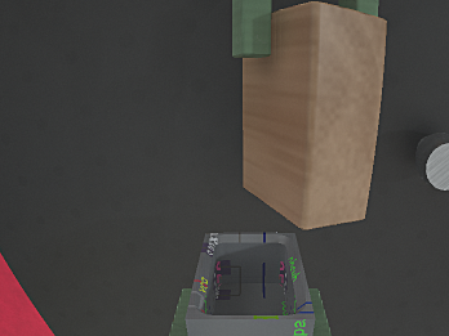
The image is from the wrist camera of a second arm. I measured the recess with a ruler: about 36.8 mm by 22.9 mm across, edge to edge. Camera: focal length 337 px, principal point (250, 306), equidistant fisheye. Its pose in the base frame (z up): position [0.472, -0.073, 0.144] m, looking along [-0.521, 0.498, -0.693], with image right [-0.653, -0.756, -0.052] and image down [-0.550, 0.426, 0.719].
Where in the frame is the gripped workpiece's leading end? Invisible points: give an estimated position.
(299, 200)
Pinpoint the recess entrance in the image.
(250, 267)
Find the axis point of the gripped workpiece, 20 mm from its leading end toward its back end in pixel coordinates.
(303, 128)
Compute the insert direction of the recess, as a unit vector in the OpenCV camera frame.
[0.00, 0.78, 0.63]
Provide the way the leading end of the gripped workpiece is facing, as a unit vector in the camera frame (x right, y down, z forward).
[0.00, 0.78, 0.63]
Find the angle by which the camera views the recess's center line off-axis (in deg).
58
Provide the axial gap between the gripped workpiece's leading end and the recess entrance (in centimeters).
1.71
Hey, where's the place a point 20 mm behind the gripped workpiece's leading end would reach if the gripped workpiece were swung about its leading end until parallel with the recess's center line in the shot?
(303, 128)
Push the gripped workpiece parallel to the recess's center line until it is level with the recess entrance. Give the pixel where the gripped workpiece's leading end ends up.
(295, 254)
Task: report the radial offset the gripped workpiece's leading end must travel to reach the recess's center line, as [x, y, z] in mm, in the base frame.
[9.1, 9.2, 7.7]
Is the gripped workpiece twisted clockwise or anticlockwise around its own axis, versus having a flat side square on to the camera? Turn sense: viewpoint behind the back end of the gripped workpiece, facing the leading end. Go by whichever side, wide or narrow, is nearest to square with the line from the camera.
Anticlockwise
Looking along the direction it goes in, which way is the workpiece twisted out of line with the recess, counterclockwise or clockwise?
It's twisted 25° counterclockwise out of line.
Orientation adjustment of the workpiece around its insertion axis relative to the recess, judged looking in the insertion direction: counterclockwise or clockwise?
clockwise
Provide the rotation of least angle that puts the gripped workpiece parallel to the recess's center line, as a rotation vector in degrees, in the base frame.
[0, 0, 0]
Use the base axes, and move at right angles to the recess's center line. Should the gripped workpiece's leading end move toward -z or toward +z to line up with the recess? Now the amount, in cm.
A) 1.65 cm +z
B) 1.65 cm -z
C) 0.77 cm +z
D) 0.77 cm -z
C
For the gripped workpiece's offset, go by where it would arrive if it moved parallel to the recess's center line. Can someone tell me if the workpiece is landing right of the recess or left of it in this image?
It's landing right of it.
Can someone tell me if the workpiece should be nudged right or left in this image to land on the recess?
It should be nudged left.
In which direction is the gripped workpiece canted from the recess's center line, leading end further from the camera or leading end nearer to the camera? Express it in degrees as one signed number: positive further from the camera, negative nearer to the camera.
0
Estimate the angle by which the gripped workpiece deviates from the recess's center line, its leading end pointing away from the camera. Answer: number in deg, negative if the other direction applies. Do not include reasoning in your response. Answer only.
0
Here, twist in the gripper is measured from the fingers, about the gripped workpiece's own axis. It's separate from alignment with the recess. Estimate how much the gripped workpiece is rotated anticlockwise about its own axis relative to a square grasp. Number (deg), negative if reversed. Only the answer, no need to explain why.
8
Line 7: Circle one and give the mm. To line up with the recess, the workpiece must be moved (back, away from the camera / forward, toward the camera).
Forward, toward the camera, 8.2 mm
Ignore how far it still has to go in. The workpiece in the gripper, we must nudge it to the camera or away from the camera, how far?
To the camera, 8.2 mm.
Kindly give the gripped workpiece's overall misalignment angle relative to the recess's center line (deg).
0
